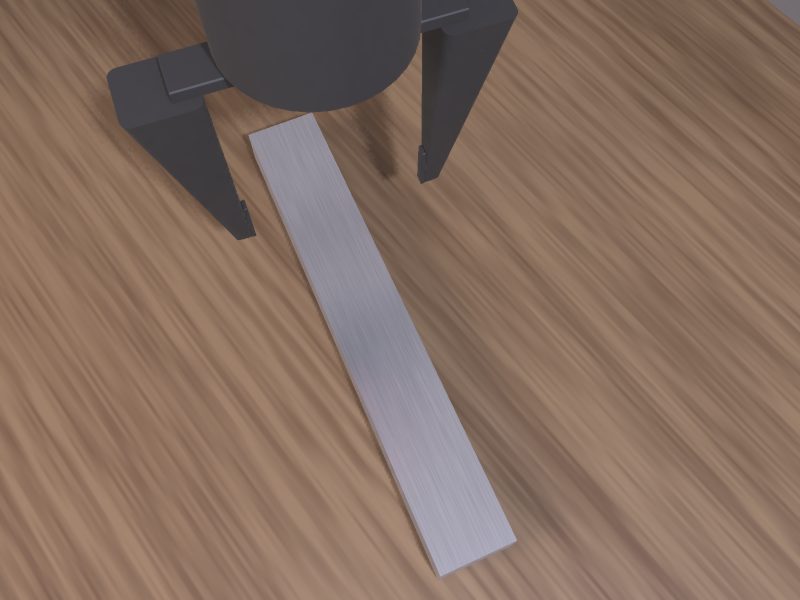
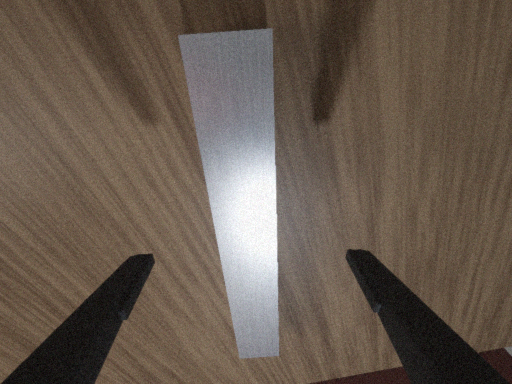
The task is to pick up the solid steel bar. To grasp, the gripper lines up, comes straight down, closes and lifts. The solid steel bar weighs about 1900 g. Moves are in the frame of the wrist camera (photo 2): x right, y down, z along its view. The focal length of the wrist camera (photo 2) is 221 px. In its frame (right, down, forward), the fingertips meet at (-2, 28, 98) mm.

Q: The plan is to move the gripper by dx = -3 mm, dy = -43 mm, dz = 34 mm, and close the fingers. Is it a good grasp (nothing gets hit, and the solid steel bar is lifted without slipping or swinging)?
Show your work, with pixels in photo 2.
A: Open fingertips: (176, 168) and (318, 166)
Their height above the table: 13 mm
Way in: clear.
The fingers overlap it by 11 mm from their tips.
Width at the pads: 38 mm
Once gripped, the pads press on it head-on.
Weight: about 1900 g
Center of mass: (249, 249), 66 mm horizontally from the middle of where it's gripped
That's more twist than the pads can resist.
Answer: No.
